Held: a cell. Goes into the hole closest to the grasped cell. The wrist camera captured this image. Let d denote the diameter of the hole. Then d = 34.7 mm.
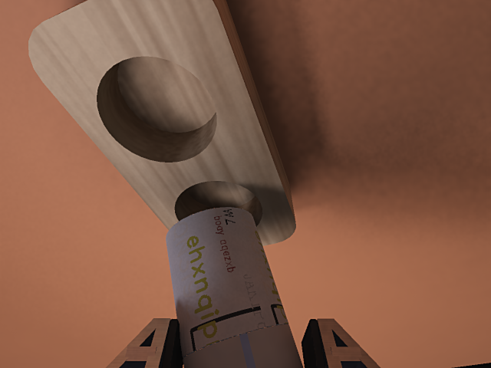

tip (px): (210, 230)
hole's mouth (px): (218, 213)
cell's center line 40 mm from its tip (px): (239, 348)
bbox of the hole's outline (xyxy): [174, 180, 262, 239]
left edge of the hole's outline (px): (174, 209)
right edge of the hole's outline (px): (261, 217)
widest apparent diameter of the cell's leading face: 90 px
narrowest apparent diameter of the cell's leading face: 39 px
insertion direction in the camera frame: [0.00, -0.68, 0.74]
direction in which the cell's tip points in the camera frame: [-0.27, -0.80, 0.53]
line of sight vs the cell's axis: 65°
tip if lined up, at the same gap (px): (217, 230)
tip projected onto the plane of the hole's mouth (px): (212, 212)

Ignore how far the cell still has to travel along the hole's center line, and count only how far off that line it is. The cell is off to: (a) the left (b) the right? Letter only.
a

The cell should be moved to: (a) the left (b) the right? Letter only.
b

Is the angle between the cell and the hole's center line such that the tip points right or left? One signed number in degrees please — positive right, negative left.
-18

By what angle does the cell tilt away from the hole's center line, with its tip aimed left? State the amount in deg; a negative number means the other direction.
+18

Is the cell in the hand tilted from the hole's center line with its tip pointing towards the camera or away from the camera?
towards
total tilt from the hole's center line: 21°
